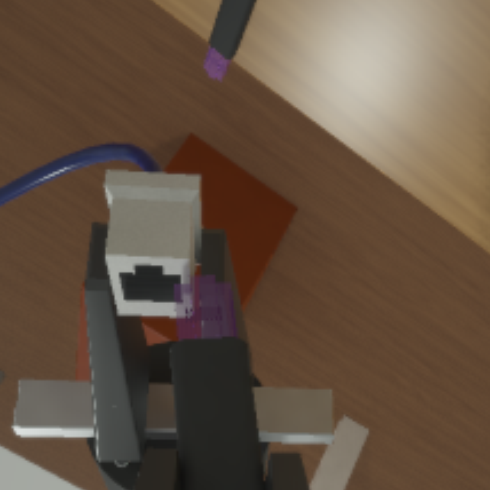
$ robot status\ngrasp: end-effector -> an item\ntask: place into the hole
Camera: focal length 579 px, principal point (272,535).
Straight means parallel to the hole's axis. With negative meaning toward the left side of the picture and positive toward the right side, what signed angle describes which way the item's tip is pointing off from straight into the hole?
-7°
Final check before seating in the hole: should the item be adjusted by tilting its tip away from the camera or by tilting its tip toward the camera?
It should be adjusted by tilting its tip 3° away from the camera.
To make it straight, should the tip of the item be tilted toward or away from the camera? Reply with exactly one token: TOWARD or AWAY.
AWAY
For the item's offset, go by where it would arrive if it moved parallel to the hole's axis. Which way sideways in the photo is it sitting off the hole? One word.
right
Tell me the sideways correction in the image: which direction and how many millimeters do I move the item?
Left, 10 mm
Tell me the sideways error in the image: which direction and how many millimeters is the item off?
Right, 10 mm
